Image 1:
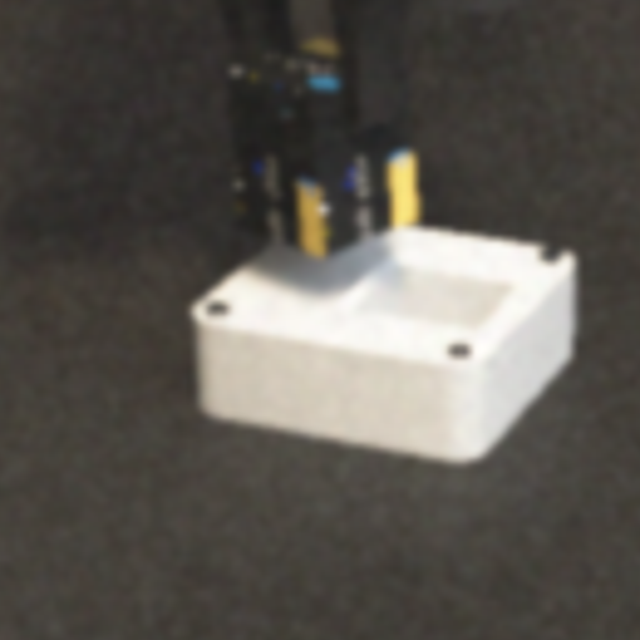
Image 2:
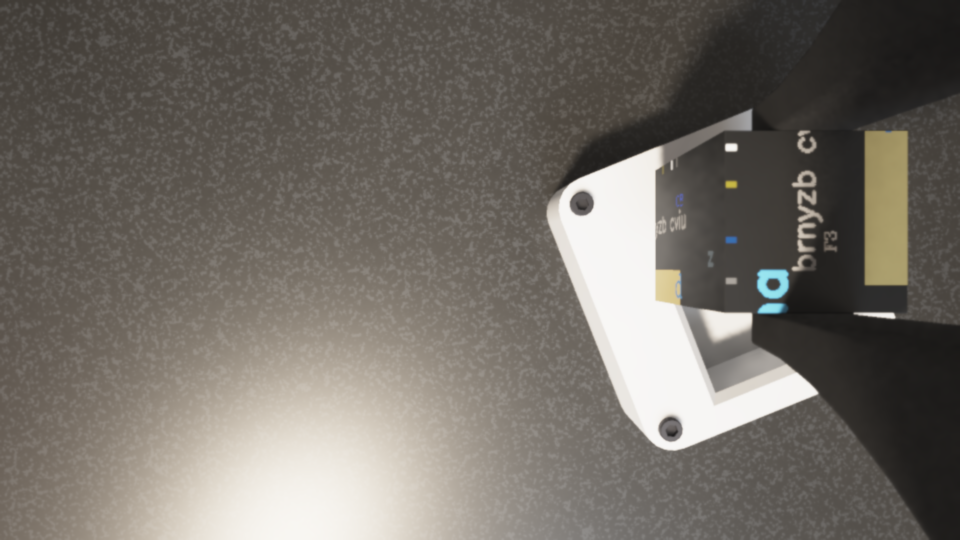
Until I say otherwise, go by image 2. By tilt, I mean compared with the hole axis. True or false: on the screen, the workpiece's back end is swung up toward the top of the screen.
True
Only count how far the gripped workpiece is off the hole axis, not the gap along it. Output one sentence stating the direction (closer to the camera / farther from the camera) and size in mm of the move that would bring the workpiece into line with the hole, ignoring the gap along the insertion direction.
Move it 17 mm farther from the camera.
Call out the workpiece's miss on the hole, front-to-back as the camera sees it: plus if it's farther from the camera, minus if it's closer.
-17 mm
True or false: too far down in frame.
False
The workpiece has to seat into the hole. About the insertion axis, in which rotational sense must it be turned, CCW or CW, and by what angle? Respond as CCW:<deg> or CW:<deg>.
CCW:22.1
